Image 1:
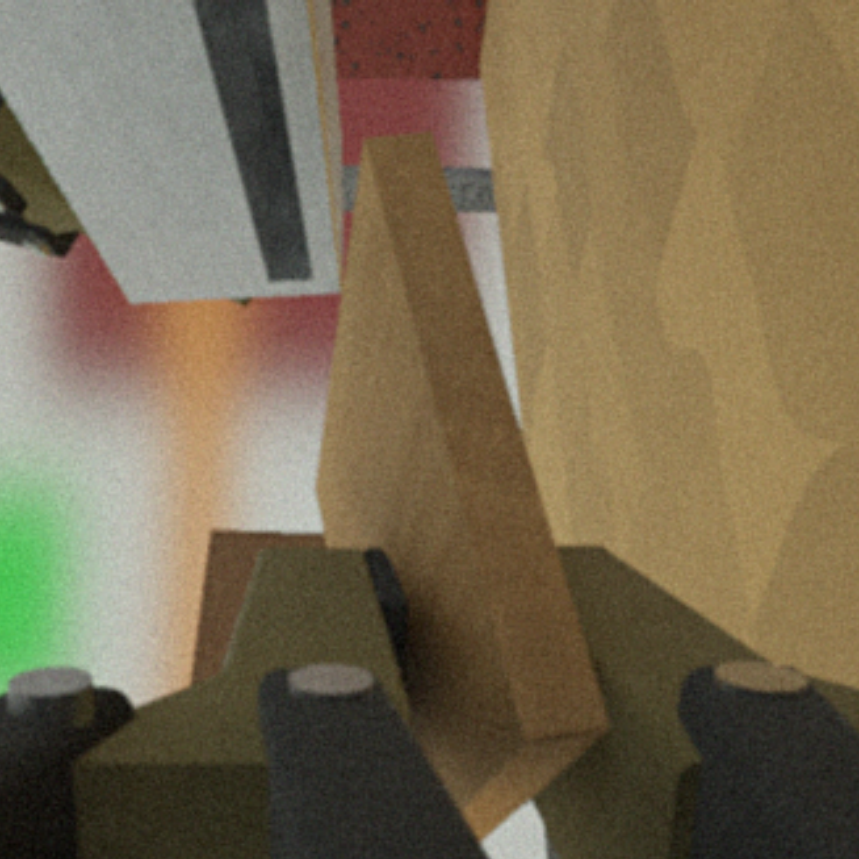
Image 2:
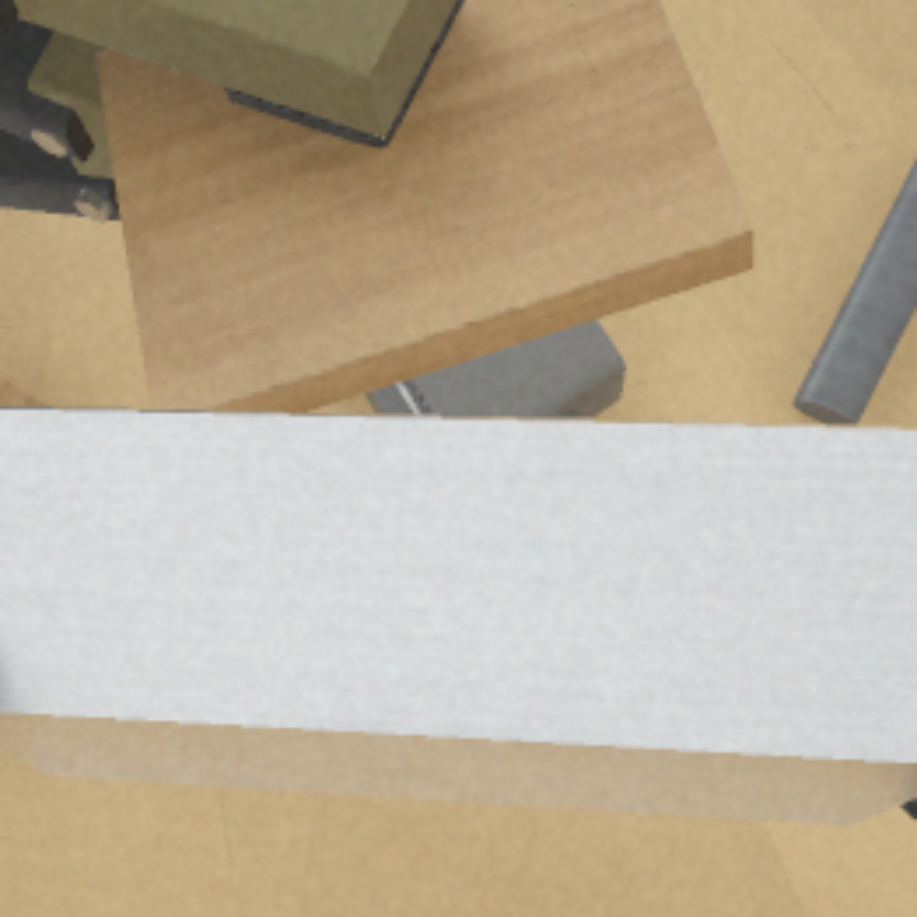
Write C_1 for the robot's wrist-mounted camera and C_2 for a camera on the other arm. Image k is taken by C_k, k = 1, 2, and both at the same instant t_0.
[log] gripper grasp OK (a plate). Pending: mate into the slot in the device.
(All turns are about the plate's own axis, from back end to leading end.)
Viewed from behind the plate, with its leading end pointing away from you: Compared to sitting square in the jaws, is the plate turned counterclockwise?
No
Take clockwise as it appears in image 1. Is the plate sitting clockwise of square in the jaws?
Yes
